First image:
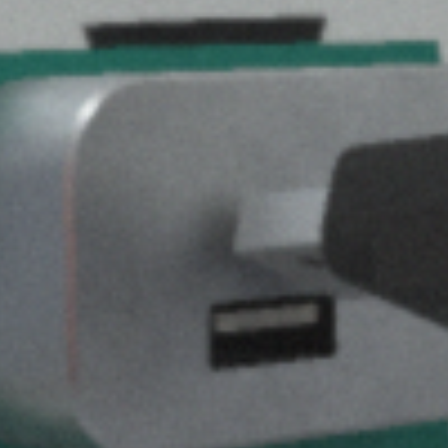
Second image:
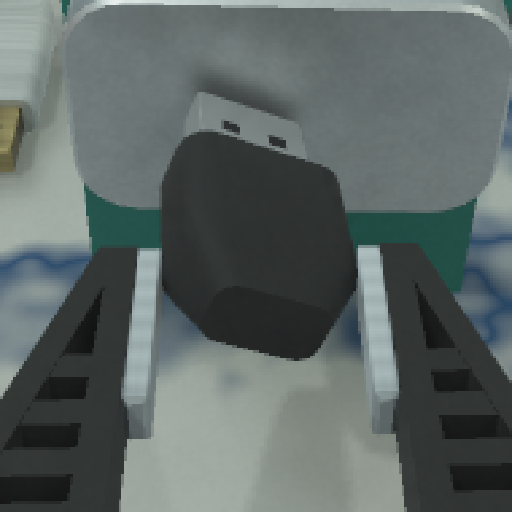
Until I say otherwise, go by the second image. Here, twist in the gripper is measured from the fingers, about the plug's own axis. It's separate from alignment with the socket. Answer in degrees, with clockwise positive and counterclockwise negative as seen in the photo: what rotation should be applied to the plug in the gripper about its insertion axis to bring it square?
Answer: -23°
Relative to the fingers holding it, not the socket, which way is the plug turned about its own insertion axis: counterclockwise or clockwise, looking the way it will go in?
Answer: Clockwise
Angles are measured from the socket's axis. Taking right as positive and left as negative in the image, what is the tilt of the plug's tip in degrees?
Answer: -4°
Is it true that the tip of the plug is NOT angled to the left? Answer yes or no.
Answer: no
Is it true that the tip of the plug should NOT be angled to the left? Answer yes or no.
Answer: yes
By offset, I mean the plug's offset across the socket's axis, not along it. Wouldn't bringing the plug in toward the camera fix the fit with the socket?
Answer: No
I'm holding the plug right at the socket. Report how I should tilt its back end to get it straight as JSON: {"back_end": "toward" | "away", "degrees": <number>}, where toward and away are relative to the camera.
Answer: {"back_end": "away", "degrees": 5}
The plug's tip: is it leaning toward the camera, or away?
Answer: away
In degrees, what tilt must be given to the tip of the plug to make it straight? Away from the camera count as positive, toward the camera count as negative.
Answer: -5°
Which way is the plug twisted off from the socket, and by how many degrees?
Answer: Clockwise, 22°
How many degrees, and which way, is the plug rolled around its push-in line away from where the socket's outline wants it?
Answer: 22° clockwise.
